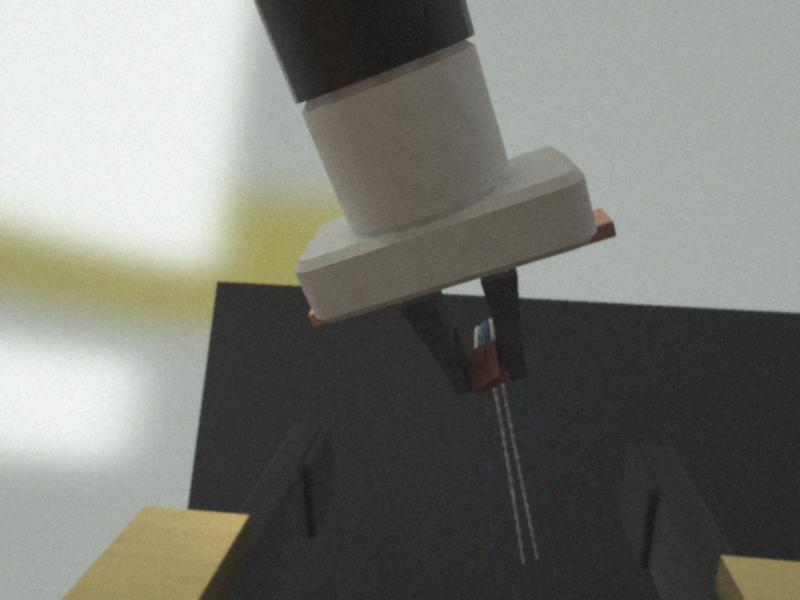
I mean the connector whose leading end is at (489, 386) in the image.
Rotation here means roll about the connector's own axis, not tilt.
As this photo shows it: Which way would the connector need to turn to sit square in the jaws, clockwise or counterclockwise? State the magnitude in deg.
Clockwise, 29.0°
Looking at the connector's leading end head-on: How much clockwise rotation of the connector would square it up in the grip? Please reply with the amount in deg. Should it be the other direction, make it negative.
29.0
